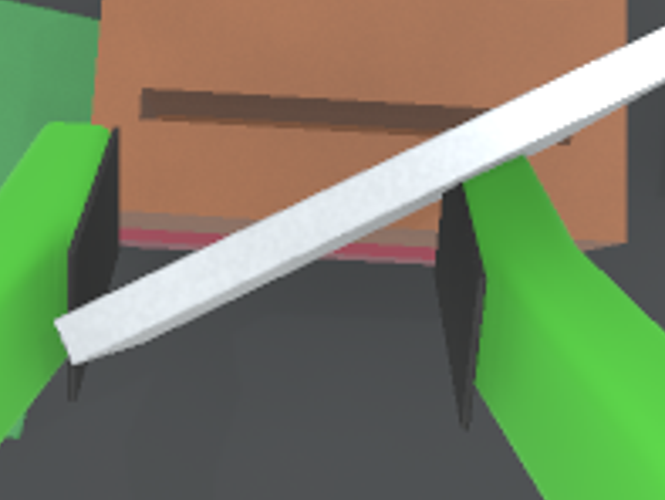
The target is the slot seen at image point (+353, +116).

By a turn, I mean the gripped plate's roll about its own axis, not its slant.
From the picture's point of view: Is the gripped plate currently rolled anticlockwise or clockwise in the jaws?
anticlockwise
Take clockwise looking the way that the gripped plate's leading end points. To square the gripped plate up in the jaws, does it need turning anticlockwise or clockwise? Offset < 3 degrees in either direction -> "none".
clockwise
